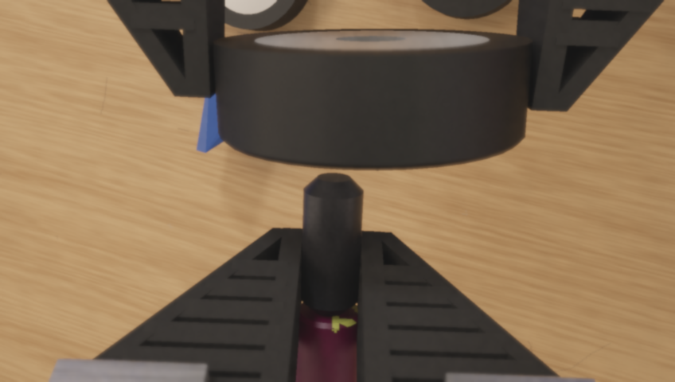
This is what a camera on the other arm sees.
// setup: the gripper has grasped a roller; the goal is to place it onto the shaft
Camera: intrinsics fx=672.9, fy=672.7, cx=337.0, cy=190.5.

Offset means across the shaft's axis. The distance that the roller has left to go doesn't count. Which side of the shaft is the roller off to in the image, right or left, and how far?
Right, 5.0 mm

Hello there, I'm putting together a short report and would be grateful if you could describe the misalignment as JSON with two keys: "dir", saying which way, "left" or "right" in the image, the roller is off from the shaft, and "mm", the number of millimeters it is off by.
{"dir": "right", "mm": 5.0}

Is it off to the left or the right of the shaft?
right

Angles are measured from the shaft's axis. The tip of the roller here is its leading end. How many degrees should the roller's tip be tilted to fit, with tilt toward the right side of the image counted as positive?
-3°
